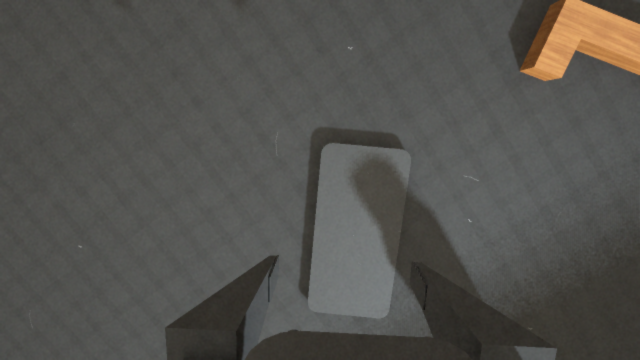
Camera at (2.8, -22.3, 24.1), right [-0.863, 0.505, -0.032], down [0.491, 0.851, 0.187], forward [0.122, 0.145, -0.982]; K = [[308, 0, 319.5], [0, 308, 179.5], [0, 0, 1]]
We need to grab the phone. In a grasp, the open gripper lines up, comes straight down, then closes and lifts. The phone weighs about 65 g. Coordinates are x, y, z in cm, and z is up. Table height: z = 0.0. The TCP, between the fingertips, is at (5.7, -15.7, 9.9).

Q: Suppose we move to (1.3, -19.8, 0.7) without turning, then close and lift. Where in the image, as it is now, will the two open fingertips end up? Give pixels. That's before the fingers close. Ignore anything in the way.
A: (319, 138) and (406, 141)

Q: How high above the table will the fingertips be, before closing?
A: 0.7 cm

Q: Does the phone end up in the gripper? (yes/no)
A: no
